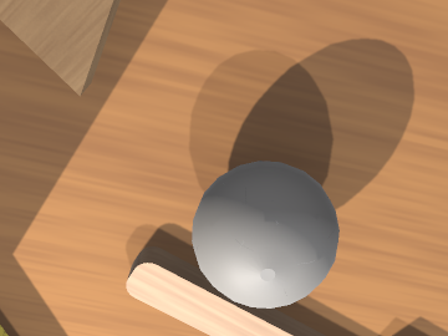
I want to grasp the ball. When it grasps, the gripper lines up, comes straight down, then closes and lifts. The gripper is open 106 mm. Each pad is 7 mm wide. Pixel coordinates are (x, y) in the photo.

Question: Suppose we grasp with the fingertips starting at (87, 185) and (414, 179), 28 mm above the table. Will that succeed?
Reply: No.
